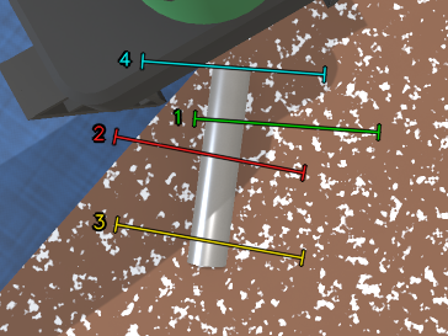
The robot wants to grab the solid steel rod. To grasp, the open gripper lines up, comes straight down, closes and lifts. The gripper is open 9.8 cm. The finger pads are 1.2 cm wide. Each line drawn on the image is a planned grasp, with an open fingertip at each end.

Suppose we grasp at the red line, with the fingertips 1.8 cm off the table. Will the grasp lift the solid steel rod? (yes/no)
no
